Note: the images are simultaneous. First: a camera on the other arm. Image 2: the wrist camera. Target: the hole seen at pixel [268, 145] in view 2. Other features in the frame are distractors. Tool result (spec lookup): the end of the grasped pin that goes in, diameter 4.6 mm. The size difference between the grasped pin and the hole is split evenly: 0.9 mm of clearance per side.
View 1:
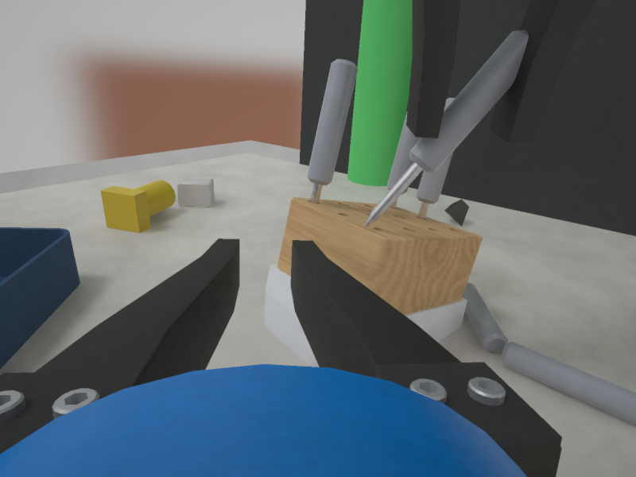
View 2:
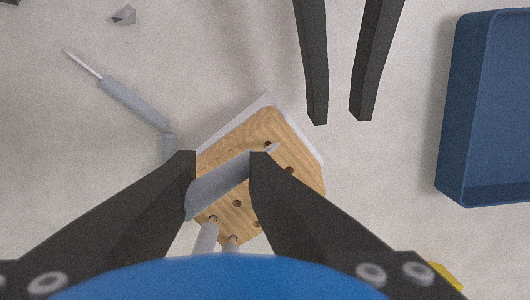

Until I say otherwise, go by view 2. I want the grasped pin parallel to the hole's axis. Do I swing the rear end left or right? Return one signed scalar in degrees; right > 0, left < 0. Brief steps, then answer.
Leading end at [280, 142]
50 mm back along its center line: [235, 171]
If it were straight, that would be at [279, 186]
The difference has a component of 44.6 px left
At about 2.07 px/mm, that's 44.6 / 2.07 = 21.5 mm
Its rear end leans asin(21.5 / 50) = 25° that way, so its leading end points right
Final answer: 25

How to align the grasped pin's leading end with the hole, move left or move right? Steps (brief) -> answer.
Leading end at [280, 142], hole at [268, 145]
Gap along the axis ≈ 0.3 mm
Pushed straight in, it lands at [280, 142]
Its miss has a component of 12.1 px right
Scale that way ≈ 1.6 px/mm
Offset = 12.1 / 1.6 = 7.6 mm
Final answer: Left

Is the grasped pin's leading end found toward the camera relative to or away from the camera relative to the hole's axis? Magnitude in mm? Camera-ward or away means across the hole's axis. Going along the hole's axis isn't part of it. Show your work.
View 2: leading end at [280, 142], hole at [268, 145]
View 1: leading end at [364, 227], hole at [380, 229]
Let g be the gap along the axis, d the offset away from view 2's camera, and s the offset to the right in view 2
s ≈ 7.6 mm
In view 2 it looks -3.0 mm out along the axis: 0.43 g + 0.9 d - 0.04 s = -3.0
In view 1 it looks -0.6 mm out along the axis: 0.98 g + 0.18 d - 0.04 s = -0.6
Solving: g = 0.3 mm, d = -3.1 mm
Final answer: Toward, 3.1 mm

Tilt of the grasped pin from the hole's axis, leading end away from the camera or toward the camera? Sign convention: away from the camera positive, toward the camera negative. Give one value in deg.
5
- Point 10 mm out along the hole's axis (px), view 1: [386, 207]
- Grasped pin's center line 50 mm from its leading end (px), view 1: [449, 130]
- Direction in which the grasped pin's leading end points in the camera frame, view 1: [-0.62, 0.74, 0.26]
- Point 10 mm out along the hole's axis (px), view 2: [267, 153]
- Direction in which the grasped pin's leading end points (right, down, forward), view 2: [0.48, -0.30, 0.83]
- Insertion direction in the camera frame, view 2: [0.05, -0.44, 0.90]
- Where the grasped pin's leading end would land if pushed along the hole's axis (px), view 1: [364, 227]

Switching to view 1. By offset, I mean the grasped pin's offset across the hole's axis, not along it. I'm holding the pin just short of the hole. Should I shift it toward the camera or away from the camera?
I should shift it away from the camera.
